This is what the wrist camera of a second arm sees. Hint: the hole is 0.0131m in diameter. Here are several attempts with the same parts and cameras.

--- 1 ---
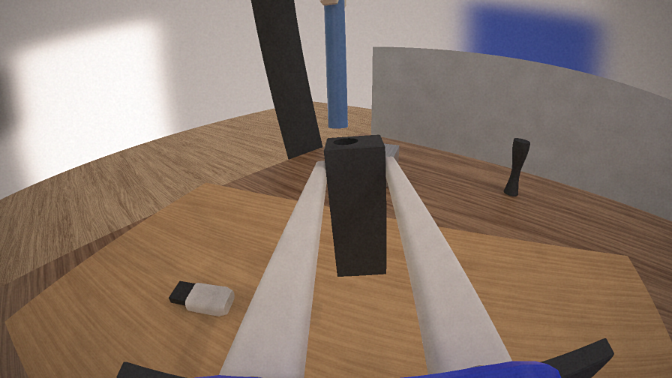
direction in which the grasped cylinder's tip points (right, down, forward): [0.03, 0.93, 0.37]
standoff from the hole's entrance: 7.4 mm

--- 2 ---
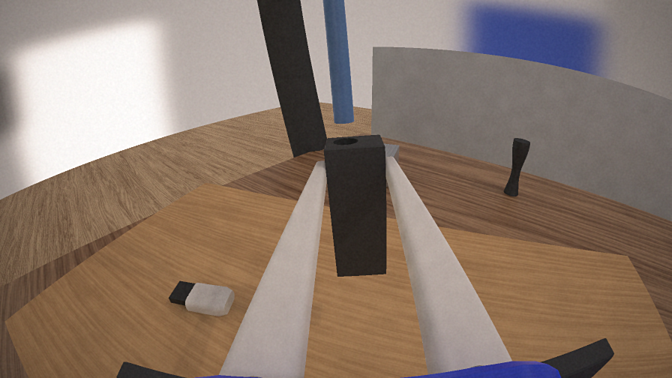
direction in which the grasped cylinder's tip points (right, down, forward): [0.09, 0.91, 0.41]
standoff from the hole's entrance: 10.5 mm
